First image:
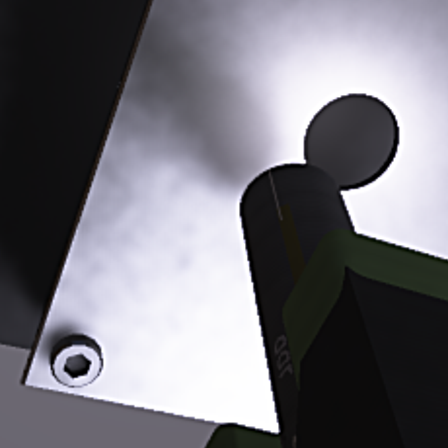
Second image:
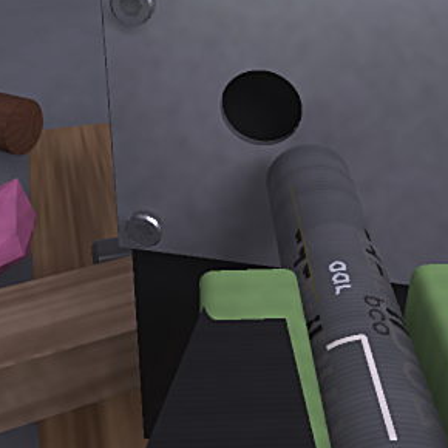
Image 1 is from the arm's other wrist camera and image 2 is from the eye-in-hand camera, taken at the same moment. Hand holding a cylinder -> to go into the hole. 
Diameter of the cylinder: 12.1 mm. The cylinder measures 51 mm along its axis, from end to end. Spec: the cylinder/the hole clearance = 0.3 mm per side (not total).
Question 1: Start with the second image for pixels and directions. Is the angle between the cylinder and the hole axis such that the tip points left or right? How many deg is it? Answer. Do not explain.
15 degrees left

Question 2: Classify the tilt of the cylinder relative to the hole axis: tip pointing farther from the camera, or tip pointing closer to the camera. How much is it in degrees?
1 degree closer

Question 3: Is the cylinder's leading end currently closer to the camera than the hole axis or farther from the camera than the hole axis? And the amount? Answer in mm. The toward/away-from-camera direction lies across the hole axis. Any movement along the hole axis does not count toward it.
6 mm farther

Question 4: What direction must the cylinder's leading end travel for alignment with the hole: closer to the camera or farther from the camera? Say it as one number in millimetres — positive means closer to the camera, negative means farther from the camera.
6
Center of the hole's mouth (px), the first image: (351, 142)
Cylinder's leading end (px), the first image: (290, 207)
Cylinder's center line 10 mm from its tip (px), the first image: (305, 260)
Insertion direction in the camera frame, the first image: [-0.18, -0.29, 0.94]
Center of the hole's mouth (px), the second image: (260, 108)
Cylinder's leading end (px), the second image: (307, 178)
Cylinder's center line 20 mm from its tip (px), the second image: (332, 271)
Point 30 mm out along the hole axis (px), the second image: (220, 216)
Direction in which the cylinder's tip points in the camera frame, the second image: [-0.04, -0.49, 0.87]
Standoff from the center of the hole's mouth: 7 mm
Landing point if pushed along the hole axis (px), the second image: (311, 157)
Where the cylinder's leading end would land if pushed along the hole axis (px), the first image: (274, 187)
